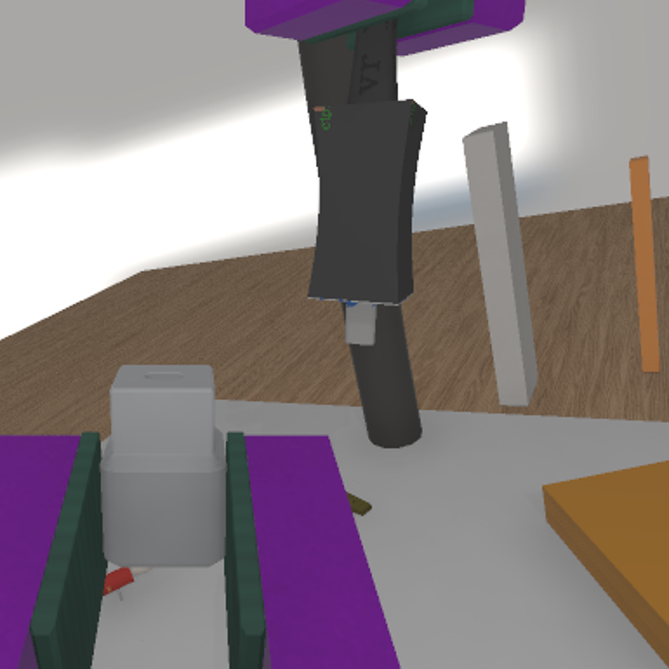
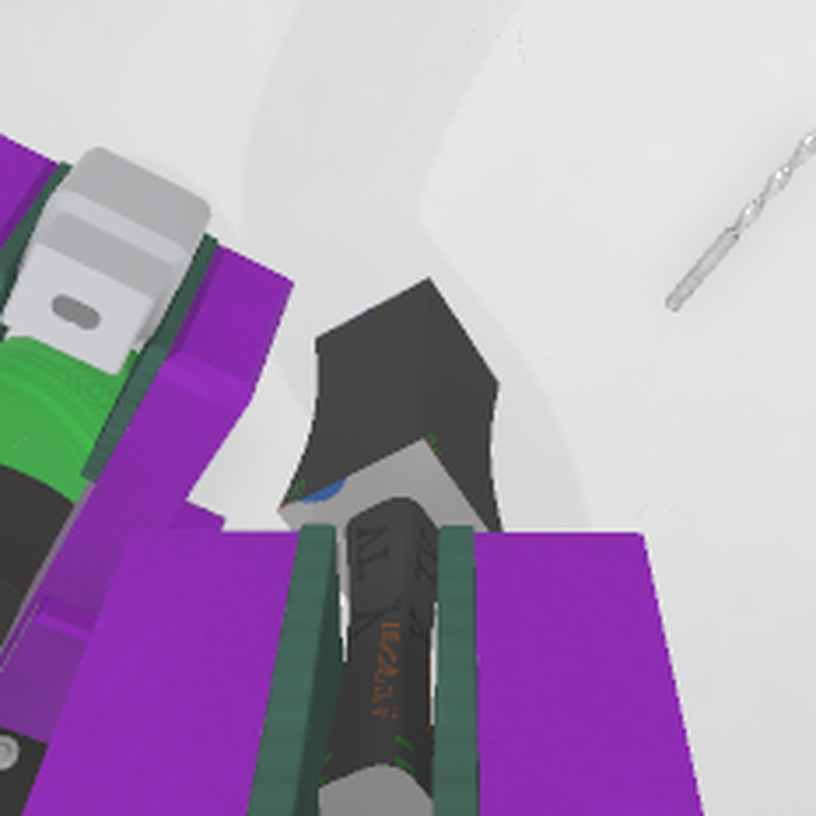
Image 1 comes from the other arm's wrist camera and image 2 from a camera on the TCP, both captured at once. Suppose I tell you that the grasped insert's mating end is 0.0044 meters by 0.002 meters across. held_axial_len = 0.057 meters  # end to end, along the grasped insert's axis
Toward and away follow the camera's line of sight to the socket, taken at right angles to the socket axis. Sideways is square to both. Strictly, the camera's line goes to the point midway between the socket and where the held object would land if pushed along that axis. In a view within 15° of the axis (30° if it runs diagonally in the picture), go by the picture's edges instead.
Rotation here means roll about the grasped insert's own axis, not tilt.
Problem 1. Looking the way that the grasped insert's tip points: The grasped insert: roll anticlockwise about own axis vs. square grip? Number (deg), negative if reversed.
31
